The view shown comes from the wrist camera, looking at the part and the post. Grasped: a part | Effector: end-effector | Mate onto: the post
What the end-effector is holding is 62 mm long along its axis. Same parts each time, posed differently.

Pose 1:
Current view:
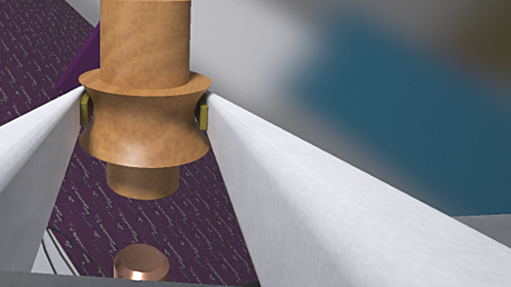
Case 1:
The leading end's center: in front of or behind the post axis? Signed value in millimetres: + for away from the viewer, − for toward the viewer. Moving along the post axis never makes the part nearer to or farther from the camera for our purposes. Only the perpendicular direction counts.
0.0

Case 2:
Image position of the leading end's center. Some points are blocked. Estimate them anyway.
[142, 181]

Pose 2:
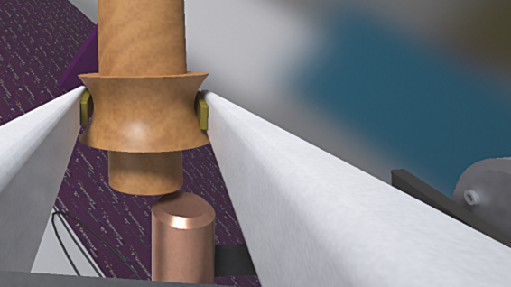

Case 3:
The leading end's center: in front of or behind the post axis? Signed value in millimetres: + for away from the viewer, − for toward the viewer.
7.3

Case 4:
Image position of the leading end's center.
[145, 183]

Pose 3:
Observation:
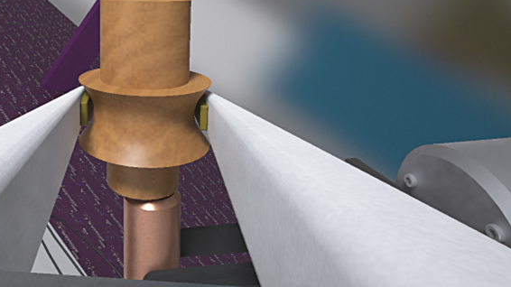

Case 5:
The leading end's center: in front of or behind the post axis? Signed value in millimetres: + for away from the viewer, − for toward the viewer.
1.3

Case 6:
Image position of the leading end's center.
[142, 181]

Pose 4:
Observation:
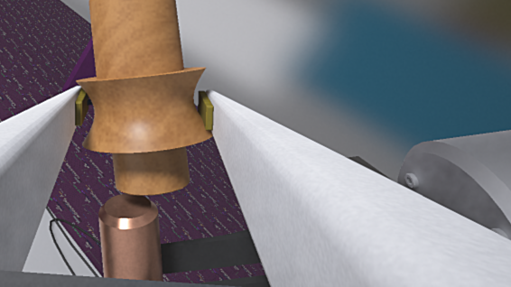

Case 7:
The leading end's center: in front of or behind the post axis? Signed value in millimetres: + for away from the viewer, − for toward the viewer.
3.7

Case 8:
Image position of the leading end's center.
[152, 183]

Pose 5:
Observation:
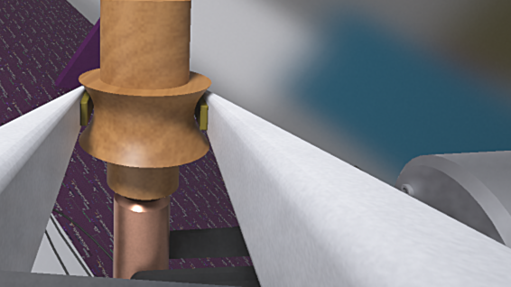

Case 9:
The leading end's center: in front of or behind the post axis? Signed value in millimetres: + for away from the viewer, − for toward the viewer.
-0.2

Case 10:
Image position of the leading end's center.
[142, 181]

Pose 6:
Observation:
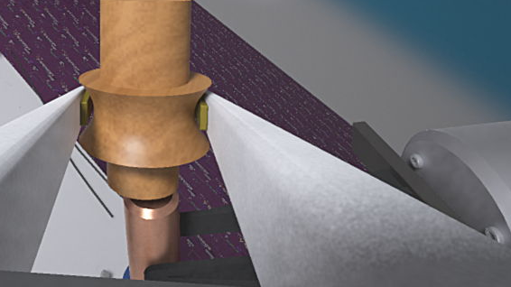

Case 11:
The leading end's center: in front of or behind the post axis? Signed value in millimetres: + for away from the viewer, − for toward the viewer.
0.1

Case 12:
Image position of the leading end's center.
[142, 181]

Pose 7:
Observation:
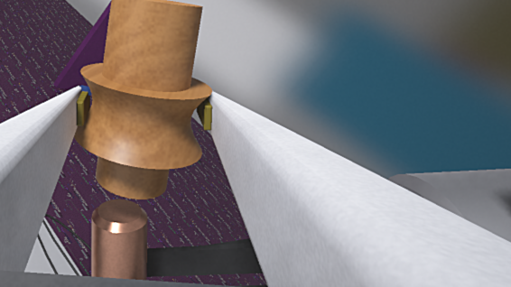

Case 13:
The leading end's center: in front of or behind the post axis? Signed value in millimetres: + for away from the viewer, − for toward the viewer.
0.0

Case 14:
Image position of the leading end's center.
[130, 180]

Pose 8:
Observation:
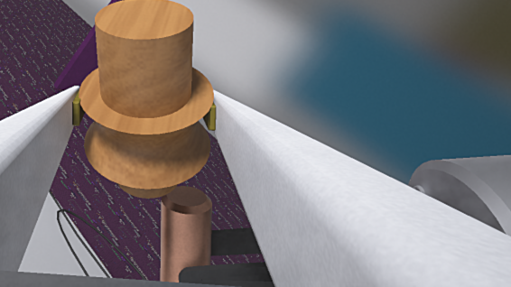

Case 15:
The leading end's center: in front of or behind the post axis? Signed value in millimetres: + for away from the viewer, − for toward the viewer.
-9.7

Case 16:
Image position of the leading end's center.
[147, 171]
